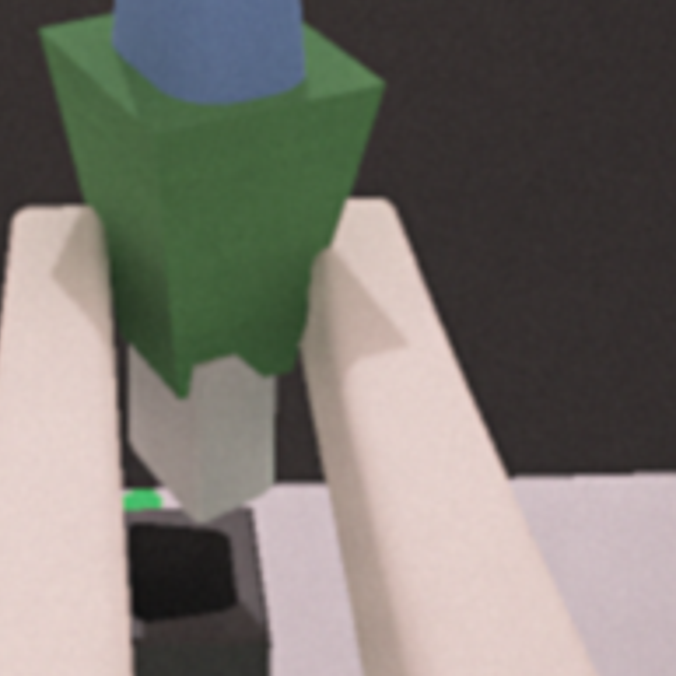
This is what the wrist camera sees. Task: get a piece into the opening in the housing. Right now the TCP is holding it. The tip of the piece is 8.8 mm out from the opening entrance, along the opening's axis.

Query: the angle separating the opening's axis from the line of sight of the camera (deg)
53
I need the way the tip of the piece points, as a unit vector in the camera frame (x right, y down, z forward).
[0.04, 0.89, 0.46]
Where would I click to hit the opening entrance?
(181, 569)
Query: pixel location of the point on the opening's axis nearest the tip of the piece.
(181, 475)
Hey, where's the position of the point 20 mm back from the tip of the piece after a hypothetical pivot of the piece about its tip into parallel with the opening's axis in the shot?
(205, 240)
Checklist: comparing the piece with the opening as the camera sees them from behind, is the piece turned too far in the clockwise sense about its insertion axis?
No
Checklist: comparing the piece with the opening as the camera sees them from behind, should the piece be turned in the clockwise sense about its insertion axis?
Yes
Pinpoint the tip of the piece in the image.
(204, 471)
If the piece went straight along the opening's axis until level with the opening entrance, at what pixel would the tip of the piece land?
(203, 565)
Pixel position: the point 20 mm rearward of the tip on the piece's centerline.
(205, 240)
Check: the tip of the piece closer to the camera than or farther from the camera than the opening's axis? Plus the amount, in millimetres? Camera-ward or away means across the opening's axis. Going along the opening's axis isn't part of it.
1 mm farther
